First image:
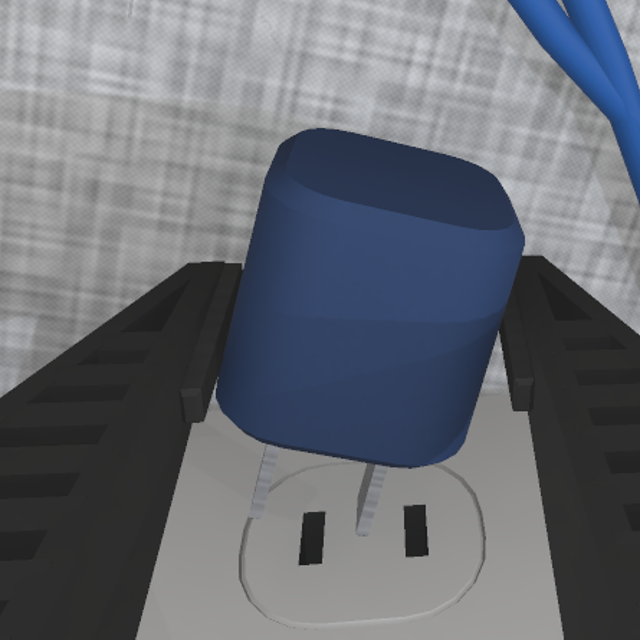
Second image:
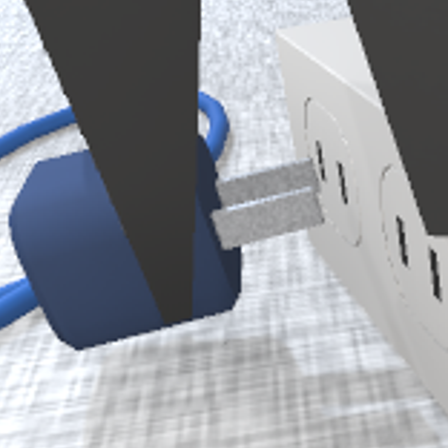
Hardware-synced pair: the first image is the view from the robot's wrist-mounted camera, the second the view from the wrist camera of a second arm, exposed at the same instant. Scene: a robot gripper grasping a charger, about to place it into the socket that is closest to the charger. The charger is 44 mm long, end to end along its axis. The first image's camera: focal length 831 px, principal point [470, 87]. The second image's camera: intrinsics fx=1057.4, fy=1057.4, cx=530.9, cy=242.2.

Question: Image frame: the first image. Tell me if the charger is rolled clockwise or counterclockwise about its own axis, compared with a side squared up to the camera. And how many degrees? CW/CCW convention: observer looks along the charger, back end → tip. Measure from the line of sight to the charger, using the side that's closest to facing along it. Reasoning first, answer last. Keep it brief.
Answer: Across its tip, its midline runs from [252, 500] to [367, 519]
Square to the camera, that would run from [253, 496] to [367, 524]
So it's rolled about 6° counterclockwise
So: counterclockwise, 6 deg
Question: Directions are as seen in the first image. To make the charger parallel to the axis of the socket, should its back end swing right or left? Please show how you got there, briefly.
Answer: Tip at [310, 510]
30 mm back along its center line: [370, 288]
If it were straight, that would be at [298, 301]
The difference has a component of 72.5 px right
At about 9.1 px/mm, that's 72.5 / 9.1 = 8.0 mm
Its back end leans asin(8.0 / 30) = 15° that way, so its tip points left
So: left
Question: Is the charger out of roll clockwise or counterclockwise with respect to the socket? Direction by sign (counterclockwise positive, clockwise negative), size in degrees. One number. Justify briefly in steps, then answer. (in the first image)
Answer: Across its tip, its midline runs from [252, 500] to [367, 519]
Matched to the socket, that would run from [251, 502] to [367, 518]
So it's rolled about 2° clockwise
So: -2
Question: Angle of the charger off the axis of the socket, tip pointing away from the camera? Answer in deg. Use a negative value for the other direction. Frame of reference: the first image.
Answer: -6
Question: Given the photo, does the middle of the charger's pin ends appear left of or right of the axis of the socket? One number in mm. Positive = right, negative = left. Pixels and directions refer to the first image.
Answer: -6.4
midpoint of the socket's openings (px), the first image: [364, 533]
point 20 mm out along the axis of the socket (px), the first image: [361, 404]
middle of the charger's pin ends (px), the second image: [318, 189]
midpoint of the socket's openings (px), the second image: [331, 172]
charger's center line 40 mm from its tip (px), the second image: [75, 251]
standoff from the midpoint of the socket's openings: 4.3 mm
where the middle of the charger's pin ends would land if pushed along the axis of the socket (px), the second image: [342, 183]
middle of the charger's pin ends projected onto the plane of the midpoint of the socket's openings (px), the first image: [312, 536]
